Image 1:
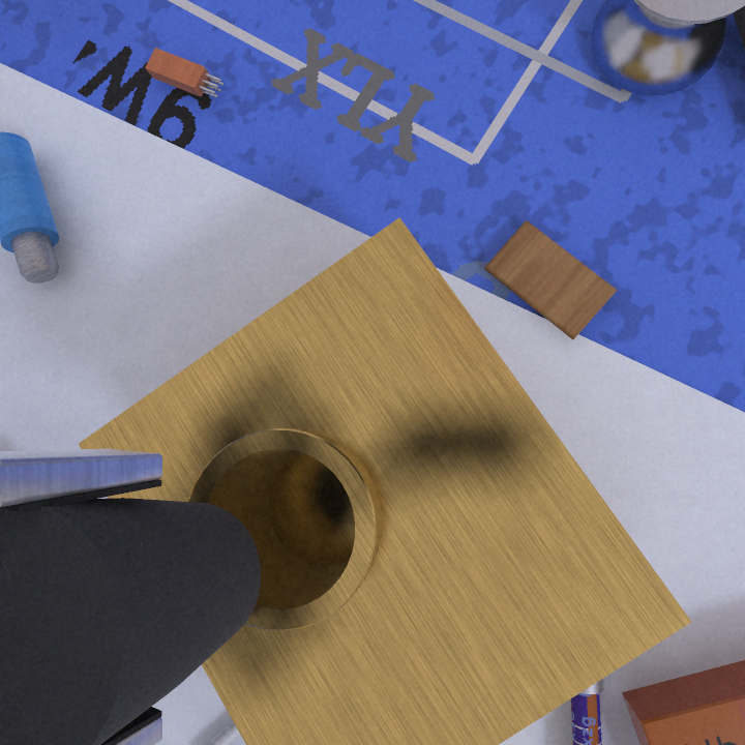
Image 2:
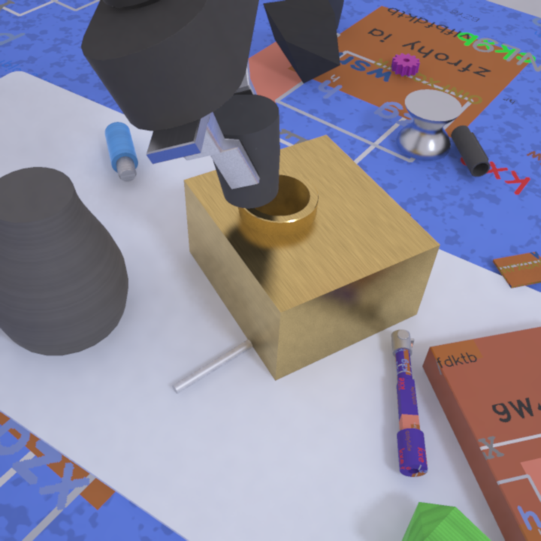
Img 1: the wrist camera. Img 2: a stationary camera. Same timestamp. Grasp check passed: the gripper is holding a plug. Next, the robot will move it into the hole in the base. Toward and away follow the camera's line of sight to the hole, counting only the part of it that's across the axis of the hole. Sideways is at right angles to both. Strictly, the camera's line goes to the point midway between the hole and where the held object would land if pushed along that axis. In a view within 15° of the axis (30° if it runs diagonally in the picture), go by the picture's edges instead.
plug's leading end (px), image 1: [196, 573]
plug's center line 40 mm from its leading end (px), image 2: [242, 124]
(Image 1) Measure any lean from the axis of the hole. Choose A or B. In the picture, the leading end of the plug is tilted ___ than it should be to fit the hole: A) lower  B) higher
A
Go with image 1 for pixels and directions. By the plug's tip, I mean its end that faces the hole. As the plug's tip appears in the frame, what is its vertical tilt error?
Tip tilted down
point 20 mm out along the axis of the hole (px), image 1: [244, 543]
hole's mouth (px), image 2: [278, 194]
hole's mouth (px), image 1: [277, 528]
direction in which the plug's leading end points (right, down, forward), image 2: [0.08, 0.70, 0.71]
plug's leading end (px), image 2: [250, 190]
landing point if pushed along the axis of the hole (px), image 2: [250, 202]
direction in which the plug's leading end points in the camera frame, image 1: [0.25, 0.13, 0.96]
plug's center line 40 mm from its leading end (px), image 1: [42, 628]
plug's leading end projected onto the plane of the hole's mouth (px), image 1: [213, 565]
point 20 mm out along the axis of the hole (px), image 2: [280, 165]
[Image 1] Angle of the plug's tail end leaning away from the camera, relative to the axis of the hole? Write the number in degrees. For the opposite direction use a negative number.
+5
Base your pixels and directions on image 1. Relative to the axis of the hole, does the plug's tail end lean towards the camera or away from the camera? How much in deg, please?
away, 5 deg
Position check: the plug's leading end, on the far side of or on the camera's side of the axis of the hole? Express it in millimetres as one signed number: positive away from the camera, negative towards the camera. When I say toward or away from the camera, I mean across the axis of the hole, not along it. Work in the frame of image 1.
+16.6
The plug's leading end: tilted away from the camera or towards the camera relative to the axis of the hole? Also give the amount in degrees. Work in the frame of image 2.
towards, 2 deg
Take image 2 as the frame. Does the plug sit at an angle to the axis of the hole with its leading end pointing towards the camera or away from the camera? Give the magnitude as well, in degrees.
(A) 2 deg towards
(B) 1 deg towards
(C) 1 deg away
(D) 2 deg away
A
